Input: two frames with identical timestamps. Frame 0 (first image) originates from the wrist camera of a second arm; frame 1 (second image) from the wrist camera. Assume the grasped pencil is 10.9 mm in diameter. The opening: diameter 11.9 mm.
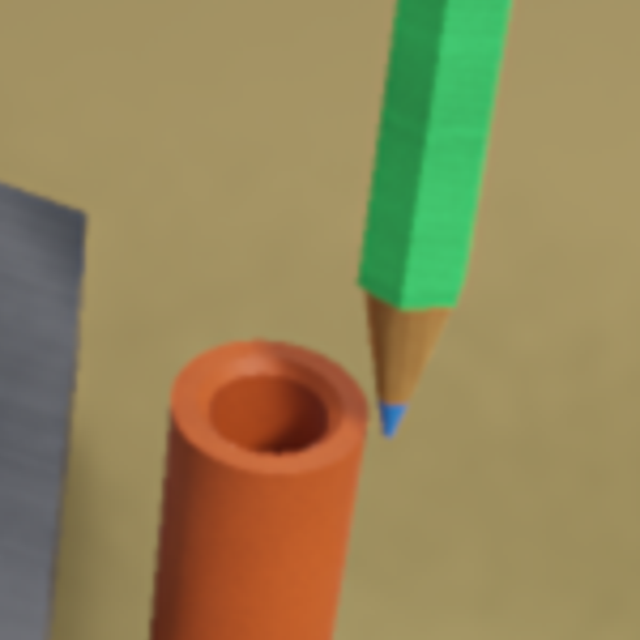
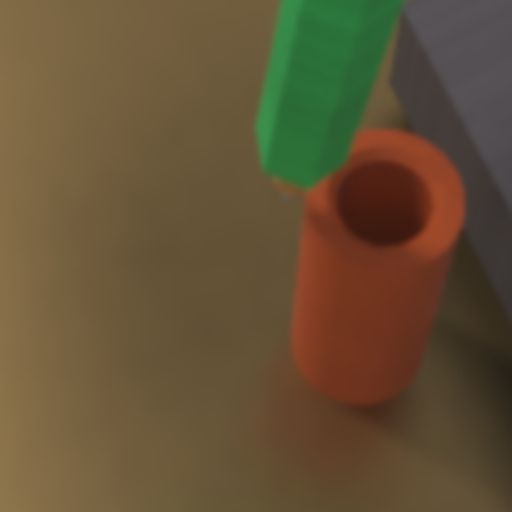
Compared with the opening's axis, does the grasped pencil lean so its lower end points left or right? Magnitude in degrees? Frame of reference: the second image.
Left, 4 degrees
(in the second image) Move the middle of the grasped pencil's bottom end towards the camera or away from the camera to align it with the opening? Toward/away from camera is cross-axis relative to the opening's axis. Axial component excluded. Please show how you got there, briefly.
The second image: lower end at [287, 195], opening at [385, 197]
The first image: lower end at [387, 433], opening at [270, 405]
Let g be the gap along the axis, d the offset away from the second image's camera, and s the offset to the right in the second image
s ≈ -11.8 mm
In the second image it looks -2.0 mm out along the axis: 0.47 g + 0.88 d + 0.06 s = -2.0
In the first image it looks -1.3 mm out along the axis: 0.75 g - 0.59 d + 0.29 s = -1.3
Solving: g = 1.2 mm, d = -2.1 mm
=> Away
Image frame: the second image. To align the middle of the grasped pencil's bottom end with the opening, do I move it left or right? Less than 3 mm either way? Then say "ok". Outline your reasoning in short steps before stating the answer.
Lower end at [287, 195], opening at [385, 197]
Gap along the axis ≈ 1.2 mm
Pushed straight in, it lands at [286, 199]
Its miss has a component of 97.1 px left
Scale that way ≈ 8.22 px/mm
Offset = 97.1 / 8.22 = 11.8 mm
=> Right
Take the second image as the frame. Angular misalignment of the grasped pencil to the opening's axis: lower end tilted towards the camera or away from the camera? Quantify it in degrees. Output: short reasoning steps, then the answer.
Lower end at [287, 195]
30 mm back along its center line: [313, 100]
If it were straight, that would be at [297, 63]
The difference has a component of 32.9 px towards the camera
At about 8.07 px/mm, that's 32.9 / 8.07 = 4.1 mm
Its back end leans asin(4.1 / 30) = 8° that way, so its lower end points away from the camera
=> Away, 8 degrees
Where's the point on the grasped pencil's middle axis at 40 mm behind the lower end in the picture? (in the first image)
[446, 54]
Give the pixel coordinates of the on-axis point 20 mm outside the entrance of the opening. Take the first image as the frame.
[290, 243]
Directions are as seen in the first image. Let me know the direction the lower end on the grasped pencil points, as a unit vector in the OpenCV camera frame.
[-0.14, 0.79, 0.59]
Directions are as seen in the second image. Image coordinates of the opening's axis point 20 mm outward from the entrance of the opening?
[401, 115]
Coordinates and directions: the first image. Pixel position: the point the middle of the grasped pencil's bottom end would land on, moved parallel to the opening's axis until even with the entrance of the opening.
[386, 442]
